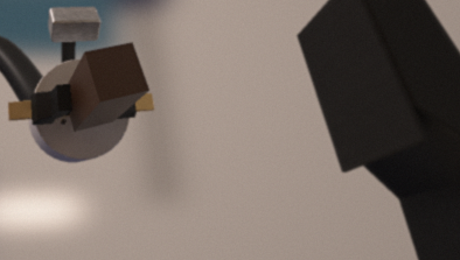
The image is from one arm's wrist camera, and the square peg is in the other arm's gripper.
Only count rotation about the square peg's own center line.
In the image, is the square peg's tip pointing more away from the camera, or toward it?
toward

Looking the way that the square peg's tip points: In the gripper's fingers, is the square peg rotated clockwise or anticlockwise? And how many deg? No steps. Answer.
9.5 degrees clockwise

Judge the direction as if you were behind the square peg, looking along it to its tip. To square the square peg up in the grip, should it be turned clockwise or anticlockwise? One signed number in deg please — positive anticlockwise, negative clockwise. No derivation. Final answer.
9.5
